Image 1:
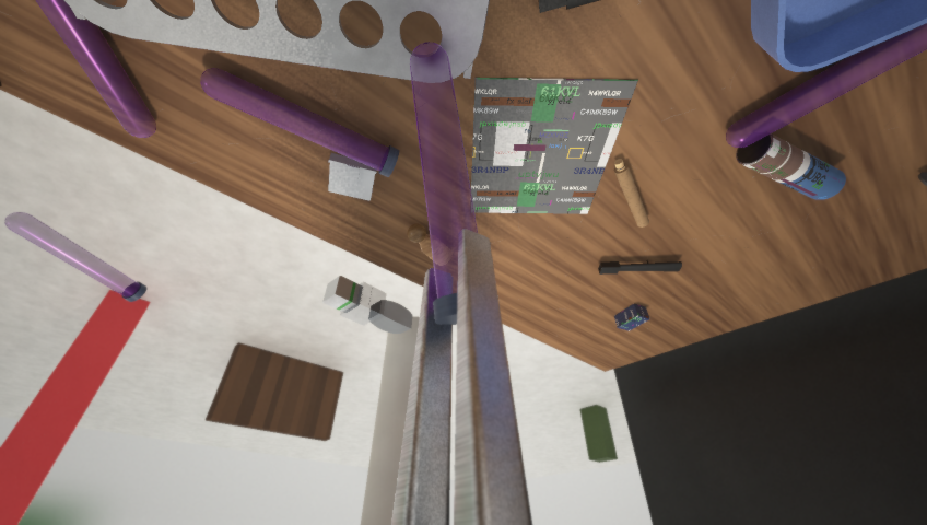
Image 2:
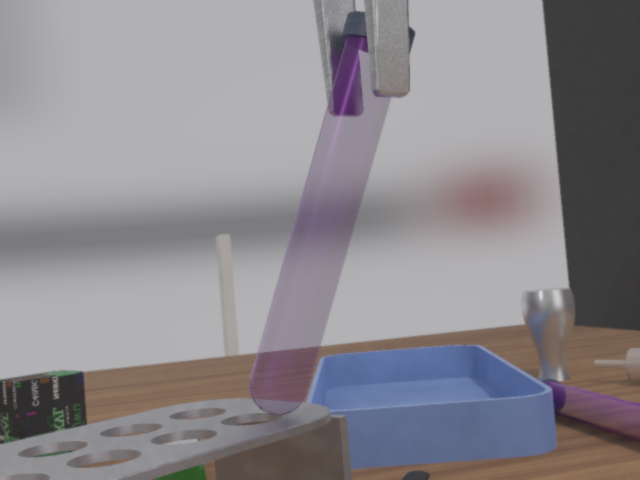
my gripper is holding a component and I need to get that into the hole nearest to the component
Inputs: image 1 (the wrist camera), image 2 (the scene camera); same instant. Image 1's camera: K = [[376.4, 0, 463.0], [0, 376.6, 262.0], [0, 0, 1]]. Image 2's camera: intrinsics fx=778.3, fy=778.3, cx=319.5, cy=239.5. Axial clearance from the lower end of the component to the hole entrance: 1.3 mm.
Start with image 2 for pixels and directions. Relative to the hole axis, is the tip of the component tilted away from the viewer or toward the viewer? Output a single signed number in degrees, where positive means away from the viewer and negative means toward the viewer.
6

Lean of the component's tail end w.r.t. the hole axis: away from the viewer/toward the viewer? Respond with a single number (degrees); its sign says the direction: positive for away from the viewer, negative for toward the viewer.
-6

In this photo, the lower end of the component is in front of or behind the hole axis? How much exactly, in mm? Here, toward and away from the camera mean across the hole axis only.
1 mm in front

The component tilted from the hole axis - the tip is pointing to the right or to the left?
Left

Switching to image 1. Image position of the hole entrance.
(420, 35)

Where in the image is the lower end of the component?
(427, 49)

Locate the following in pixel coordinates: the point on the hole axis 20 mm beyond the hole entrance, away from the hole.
(416, 59)

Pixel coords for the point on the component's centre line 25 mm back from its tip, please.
(435, 102)

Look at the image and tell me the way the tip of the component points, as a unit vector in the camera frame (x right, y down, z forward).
[-0.14, -0.94, 0.31]

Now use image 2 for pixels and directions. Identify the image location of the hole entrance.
(251, 418)

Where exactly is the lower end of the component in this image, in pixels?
(270, 412)

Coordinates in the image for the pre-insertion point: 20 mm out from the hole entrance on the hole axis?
(245, 342)

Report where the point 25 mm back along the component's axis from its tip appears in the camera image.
(296, 321)

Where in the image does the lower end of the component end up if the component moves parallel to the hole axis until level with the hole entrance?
(271, 417)

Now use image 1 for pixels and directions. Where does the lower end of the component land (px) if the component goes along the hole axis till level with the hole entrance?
(427, 48)

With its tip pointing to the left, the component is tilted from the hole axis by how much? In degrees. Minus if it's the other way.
12

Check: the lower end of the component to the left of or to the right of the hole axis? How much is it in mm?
3 mm right
